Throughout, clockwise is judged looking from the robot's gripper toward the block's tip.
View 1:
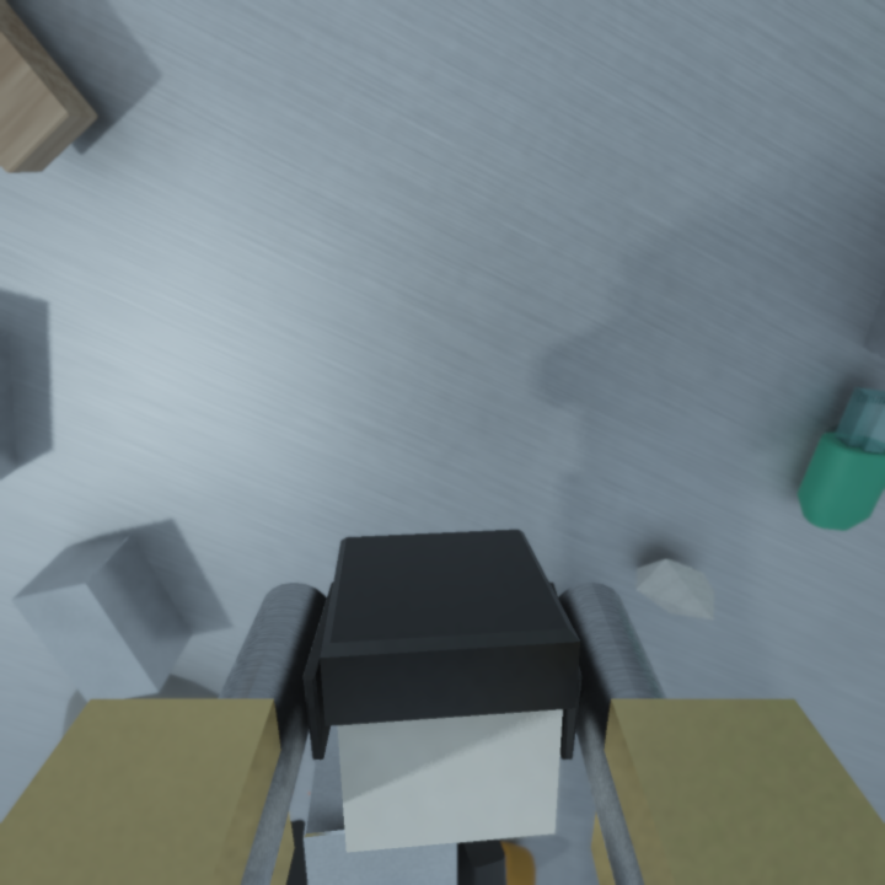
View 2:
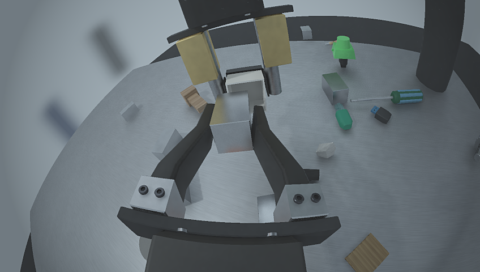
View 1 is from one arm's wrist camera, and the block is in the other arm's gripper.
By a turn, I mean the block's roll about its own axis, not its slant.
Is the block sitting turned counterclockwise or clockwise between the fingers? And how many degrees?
counterclockwise, 11°
